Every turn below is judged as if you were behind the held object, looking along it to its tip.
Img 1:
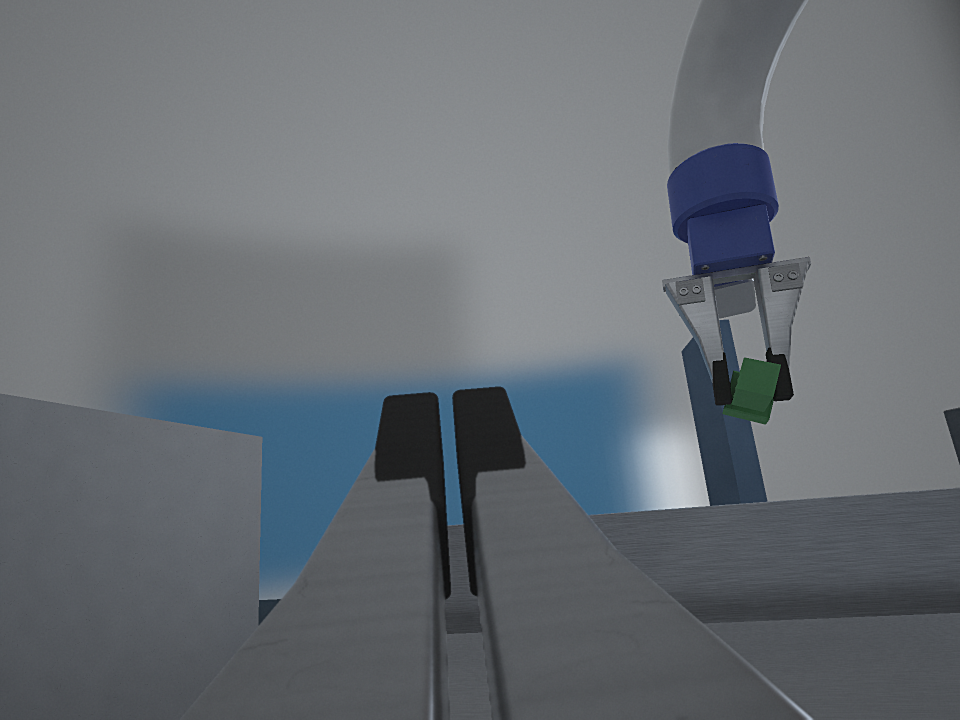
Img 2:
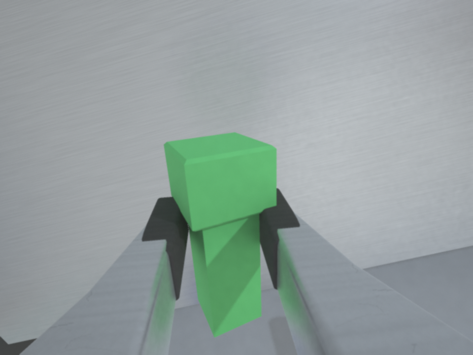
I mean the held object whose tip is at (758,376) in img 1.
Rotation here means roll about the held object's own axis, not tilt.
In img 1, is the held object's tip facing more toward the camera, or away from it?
Toward

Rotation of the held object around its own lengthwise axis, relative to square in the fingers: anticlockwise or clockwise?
Anticlockwise

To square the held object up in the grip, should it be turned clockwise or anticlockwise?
Clockwise
